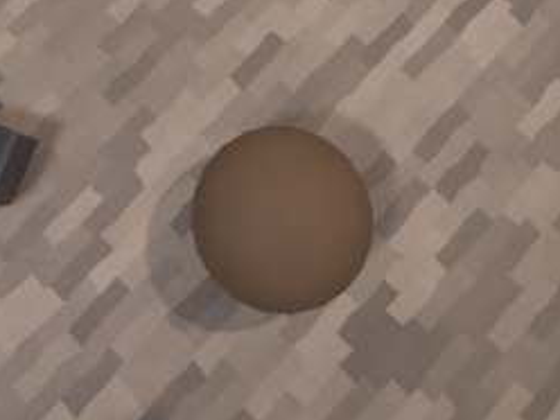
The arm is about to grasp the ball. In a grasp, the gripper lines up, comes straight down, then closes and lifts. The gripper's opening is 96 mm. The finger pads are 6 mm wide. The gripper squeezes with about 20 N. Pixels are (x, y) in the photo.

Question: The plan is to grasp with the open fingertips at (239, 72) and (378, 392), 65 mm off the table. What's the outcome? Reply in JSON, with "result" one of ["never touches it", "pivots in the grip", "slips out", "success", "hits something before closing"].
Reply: {"result": "never touches it"}
